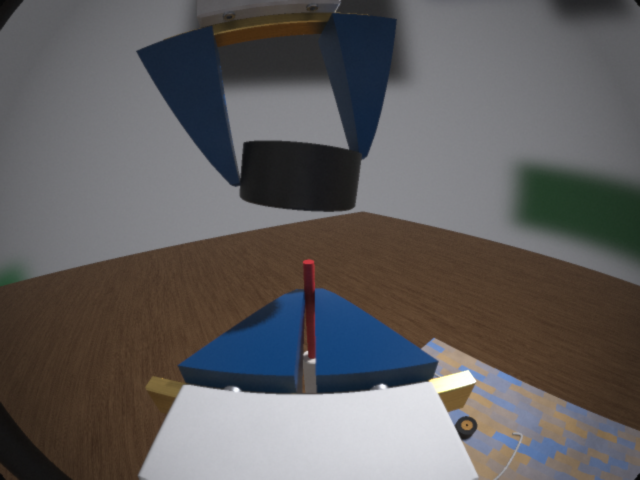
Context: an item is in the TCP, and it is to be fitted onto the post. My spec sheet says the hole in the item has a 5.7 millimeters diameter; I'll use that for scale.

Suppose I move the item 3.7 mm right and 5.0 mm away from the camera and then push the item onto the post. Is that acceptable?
No. Swing the item's rear end 7° left, pivoting on its leading end. Then make that move, and guide it straight on.
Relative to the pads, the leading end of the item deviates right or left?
left
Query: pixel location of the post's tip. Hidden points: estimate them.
[308, 261]
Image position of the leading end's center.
[297, 200]
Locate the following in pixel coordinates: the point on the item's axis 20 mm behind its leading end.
[302, 150]
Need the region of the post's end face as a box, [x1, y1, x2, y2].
[302, 259, 314, 264]
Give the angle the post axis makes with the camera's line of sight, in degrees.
66°
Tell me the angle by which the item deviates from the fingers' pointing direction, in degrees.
18°
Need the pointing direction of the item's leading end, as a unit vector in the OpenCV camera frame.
[-0.11, 0.95, 0.28]
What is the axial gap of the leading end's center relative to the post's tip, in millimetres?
28.9 mm
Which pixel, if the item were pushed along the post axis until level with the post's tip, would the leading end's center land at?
[300, 266]
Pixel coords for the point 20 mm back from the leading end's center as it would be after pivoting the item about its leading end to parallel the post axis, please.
[295, 150]
